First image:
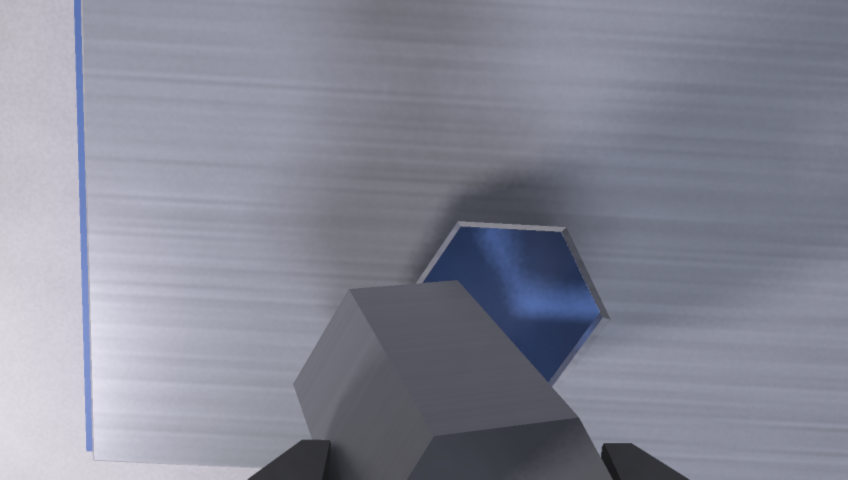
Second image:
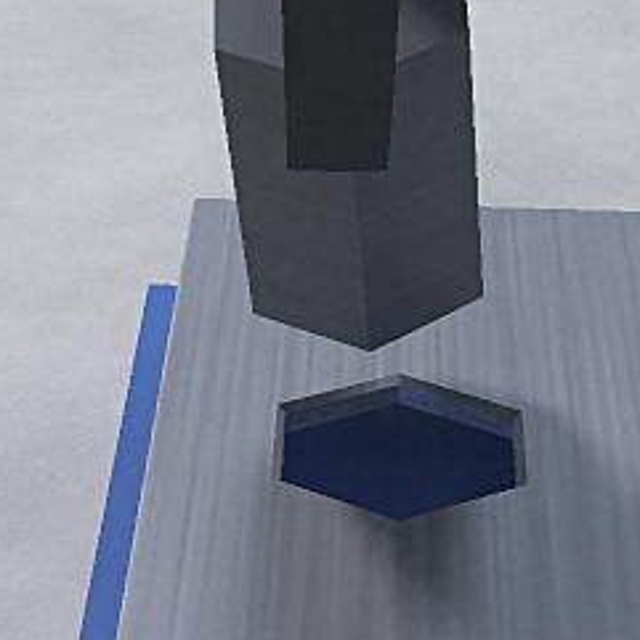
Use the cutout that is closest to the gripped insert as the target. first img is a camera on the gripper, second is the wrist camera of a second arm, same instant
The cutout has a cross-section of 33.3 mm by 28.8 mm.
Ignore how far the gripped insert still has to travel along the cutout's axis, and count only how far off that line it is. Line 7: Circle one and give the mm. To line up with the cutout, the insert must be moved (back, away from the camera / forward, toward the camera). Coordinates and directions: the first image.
Forward, toward the camera, 1.5 mm

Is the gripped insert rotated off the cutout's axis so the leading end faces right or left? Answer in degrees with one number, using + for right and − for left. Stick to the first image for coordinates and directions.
-15.0

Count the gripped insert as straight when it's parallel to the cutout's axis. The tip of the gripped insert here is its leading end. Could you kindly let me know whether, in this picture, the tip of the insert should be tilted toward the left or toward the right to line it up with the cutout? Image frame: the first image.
The tip should be tilted toward the right.

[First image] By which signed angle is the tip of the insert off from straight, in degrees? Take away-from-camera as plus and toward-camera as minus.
-8.5°

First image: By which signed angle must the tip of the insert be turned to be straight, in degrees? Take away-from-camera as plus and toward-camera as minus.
+8.5°

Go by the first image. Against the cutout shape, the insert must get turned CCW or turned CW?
CW
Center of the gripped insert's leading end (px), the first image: (401, 372)
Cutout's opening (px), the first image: (505, 314)
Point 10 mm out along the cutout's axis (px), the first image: (511, 333)
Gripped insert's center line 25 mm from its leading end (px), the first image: (454, 461)
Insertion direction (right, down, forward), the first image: [-0.01, -0.23, 0.97]
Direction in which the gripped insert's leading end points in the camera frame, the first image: [-0.28, -0.32, 0.90]
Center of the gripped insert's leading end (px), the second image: (366, 260)
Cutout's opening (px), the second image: (399, 443)
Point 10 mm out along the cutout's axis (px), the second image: (402, 372)
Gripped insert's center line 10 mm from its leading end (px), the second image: (360, 200)
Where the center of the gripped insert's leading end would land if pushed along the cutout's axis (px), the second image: (363, 375)
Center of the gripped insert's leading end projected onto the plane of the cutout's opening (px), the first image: (402, 336)

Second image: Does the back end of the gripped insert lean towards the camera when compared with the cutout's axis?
Yes
